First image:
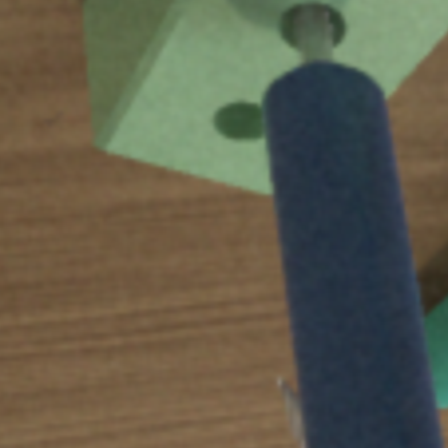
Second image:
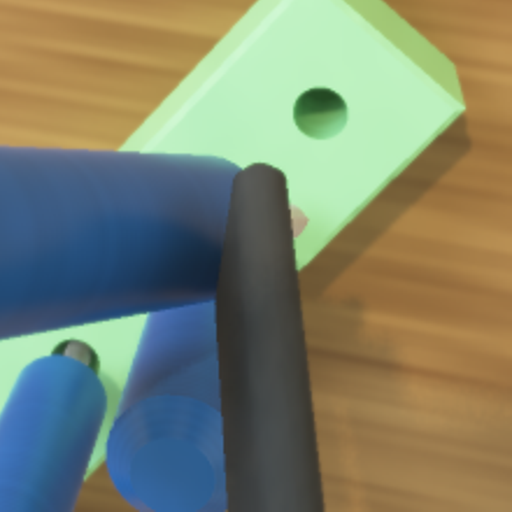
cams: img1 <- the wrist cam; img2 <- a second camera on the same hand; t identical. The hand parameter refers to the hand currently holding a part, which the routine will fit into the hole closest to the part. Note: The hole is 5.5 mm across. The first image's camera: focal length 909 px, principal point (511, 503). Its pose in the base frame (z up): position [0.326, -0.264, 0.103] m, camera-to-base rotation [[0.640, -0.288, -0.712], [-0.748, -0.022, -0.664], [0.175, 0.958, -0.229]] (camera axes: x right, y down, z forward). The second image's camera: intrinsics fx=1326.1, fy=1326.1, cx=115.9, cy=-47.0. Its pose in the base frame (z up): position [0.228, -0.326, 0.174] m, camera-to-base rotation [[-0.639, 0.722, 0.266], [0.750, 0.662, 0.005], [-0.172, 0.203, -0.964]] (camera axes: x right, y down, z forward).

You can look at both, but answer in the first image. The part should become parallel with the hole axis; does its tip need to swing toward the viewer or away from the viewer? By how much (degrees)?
16 degrees away
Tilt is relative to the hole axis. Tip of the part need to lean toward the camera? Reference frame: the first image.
No
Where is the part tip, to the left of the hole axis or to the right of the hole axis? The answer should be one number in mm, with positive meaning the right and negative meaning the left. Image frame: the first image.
0.3
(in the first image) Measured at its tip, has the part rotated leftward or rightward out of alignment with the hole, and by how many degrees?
Leftward, 23°
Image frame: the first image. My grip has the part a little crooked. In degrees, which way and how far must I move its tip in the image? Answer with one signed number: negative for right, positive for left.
-23°
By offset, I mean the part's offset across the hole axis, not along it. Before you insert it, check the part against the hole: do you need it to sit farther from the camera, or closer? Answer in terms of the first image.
Farther
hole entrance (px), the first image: (243, 122)
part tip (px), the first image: (280, 379)
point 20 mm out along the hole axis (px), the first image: (269, 323)
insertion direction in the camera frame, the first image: [-0.18, -0.96, 0.23]
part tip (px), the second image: (307, 220)
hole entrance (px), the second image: (320, 113)
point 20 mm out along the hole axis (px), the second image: (314, 188)
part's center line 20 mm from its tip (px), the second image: (203, 227)
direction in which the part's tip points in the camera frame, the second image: [0.48, 0.15, 0.87]
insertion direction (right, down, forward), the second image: [0.17, -0.20, 0.96]
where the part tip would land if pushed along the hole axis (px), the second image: (315, 118)
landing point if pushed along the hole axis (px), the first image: (247, 117)
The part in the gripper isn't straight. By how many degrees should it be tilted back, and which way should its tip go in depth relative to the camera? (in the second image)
19°, tip toward the camera
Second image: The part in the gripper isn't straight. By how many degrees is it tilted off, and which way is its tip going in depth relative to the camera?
19°, tip away from the camera
